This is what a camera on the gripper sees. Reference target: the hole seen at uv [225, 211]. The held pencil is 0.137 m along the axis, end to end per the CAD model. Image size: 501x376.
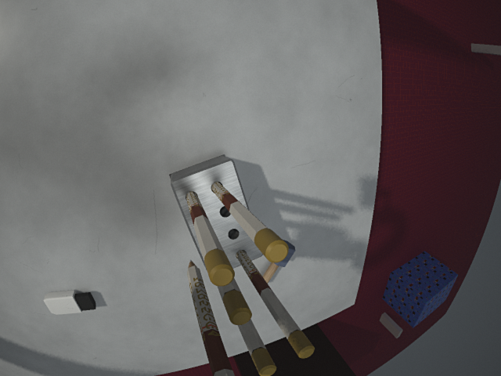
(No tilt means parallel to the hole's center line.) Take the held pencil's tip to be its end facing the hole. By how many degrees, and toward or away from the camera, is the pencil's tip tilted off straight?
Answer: 8.1 degrees, toward the camera.

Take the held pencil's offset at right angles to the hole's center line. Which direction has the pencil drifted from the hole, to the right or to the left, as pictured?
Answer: It has drifted to the left.

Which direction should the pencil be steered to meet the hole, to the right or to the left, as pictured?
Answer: It should be steered to the right.

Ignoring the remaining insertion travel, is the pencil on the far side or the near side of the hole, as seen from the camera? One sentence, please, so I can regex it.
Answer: It is on the far side.
